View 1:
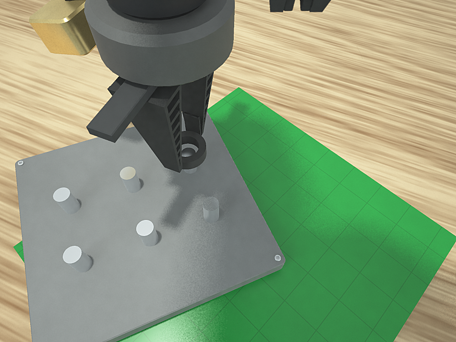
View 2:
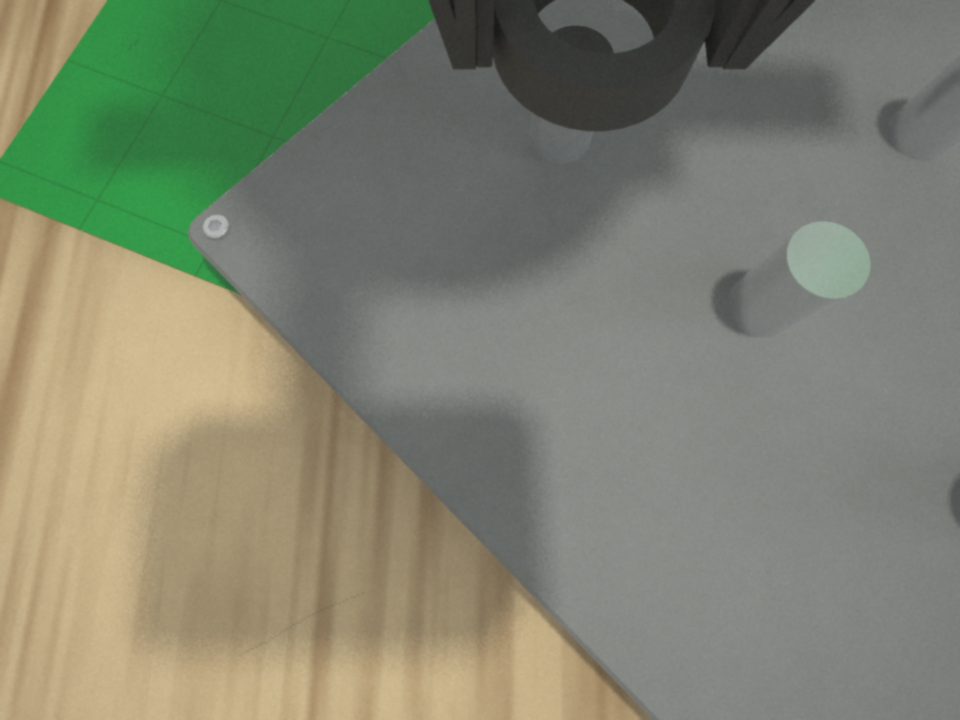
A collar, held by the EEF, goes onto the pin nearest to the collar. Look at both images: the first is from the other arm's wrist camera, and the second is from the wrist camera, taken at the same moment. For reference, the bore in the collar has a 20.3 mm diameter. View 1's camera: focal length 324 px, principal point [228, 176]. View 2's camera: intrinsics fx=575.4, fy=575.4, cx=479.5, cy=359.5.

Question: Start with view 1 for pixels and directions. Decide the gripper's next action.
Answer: It's lined up and straight, so push it straight on.
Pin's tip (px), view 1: [188, 153]
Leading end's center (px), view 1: [187, 153]
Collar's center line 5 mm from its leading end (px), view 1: [186, 149]
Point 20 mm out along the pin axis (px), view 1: [186, 138]
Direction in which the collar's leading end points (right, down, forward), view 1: [-0.02, 0.53, 0.85]
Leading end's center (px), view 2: [590, 45]
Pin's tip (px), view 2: [576, 56]
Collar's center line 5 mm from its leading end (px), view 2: [597, 19]
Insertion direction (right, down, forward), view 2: [0.00, 0.23, 0.97]
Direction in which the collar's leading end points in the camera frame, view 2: [0.00, 0.23, 0.97]
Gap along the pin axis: 2.3 mm
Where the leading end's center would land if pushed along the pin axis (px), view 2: [588, 56]
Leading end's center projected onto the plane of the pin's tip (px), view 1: [187, 155]
